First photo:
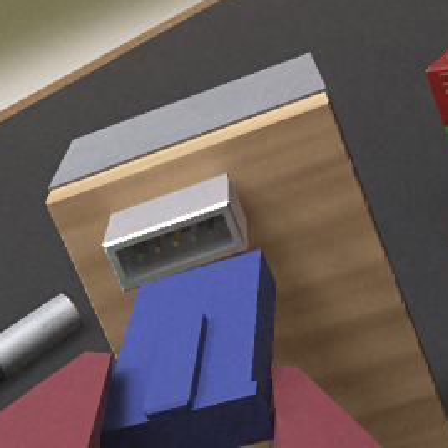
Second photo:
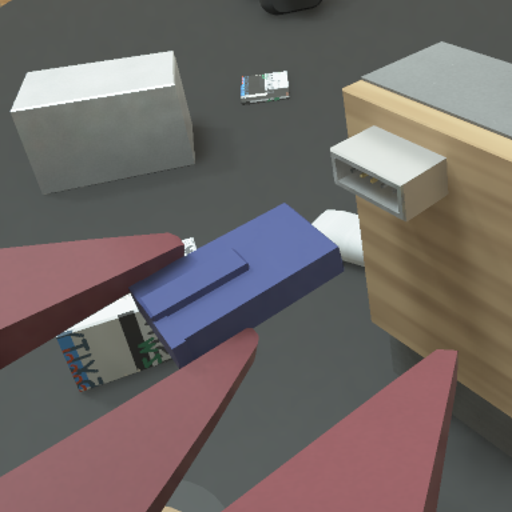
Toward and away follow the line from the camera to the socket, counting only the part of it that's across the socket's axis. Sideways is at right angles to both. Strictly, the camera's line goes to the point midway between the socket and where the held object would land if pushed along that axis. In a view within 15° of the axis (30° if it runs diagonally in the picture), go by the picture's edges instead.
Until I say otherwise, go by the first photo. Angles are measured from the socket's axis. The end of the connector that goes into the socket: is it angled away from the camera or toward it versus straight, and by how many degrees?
Toward the camera, 7°

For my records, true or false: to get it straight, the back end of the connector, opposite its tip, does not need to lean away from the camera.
True

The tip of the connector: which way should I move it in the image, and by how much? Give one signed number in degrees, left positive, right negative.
4°

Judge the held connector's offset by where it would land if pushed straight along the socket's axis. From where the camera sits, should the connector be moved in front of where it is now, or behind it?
behind

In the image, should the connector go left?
Yes

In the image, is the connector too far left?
No

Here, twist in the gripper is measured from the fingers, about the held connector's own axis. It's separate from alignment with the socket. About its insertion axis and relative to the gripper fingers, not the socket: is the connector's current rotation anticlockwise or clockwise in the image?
anticlockwise
